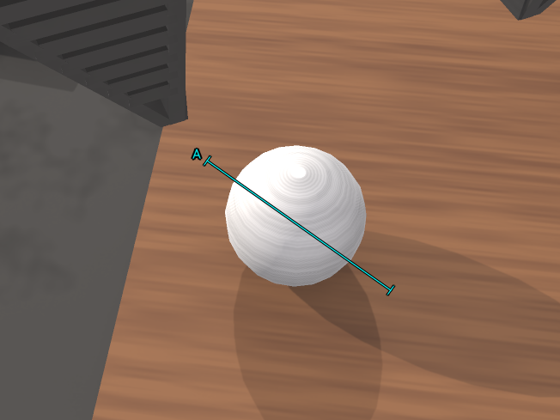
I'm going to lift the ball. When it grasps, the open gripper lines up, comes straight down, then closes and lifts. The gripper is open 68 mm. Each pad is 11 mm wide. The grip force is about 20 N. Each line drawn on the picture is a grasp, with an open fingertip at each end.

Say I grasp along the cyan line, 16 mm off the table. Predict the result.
It's held firmly, and lifts cleanly.
